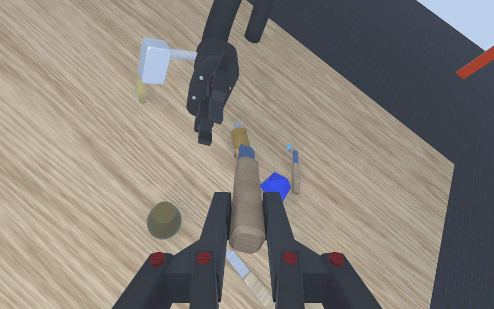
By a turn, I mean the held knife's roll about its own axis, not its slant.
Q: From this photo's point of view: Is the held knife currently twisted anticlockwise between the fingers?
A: No

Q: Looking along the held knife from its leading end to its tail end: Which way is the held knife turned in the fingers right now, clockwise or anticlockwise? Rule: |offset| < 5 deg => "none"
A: Anticlockwise

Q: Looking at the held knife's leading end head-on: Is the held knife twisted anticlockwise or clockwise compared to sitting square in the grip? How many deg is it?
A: Anticlockwise, 21 deg
